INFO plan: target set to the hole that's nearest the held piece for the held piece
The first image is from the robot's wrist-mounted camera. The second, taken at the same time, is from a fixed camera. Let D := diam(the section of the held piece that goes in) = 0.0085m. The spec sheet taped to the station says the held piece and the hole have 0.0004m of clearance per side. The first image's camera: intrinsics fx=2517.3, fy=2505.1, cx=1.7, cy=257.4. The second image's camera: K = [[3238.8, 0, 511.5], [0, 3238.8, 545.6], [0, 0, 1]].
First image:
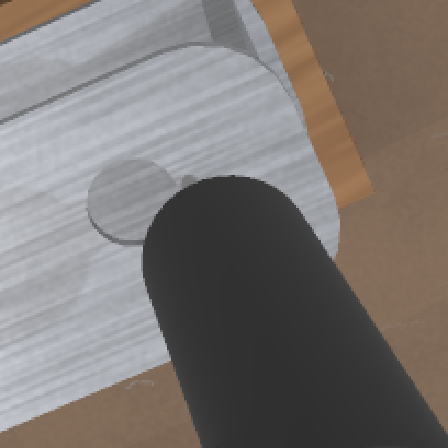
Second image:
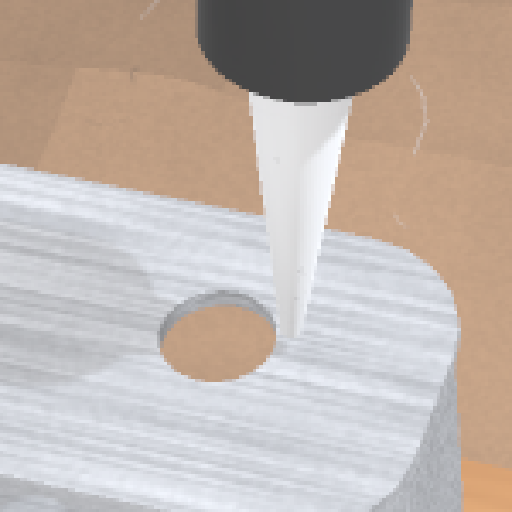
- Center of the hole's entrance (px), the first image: (133, 202)
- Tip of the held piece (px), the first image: (190, 182)
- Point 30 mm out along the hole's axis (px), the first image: (148, 314)
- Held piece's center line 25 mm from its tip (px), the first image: (220, 244)
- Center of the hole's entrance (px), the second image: (217, 336)
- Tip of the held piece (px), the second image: (291, 329)
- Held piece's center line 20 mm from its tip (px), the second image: (298, 138)
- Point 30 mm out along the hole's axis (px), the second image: (178, 59)
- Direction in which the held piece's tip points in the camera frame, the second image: [-0.08, 0.63, 0.77]
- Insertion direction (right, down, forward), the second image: [0.02, 0.59, 0.81]
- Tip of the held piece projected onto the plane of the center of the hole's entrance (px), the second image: (293, 348)
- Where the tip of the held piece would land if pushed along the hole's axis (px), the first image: (188, 175)

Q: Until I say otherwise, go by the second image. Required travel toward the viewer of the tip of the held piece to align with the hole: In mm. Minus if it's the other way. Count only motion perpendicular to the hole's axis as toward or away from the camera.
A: -2

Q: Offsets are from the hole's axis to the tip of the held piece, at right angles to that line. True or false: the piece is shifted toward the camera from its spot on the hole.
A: True

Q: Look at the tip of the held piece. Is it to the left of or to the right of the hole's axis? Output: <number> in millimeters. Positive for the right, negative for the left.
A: +6

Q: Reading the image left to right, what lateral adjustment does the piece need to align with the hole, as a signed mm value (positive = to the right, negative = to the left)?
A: -6 mm

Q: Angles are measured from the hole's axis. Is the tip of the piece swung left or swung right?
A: It's swung left.

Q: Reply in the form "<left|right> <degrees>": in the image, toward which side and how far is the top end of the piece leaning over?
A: right 6

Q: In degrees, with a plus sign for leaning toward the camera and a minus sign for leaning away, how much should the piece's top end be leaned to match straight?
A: +2°

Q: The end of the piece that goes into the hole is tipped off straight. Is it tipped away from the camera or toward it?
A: toward
